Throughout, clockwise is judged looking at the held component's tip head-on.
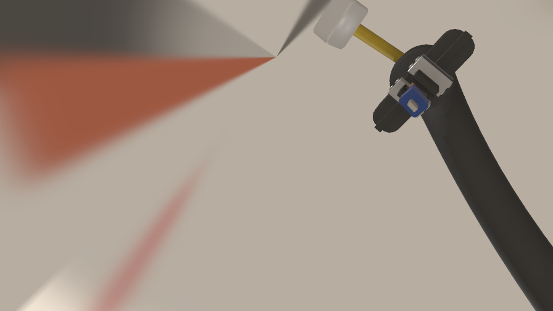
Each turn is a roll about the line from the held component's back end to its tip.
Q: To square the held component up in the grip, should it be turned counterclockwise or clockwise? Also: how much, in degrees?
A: counterclockwise, 6.2°
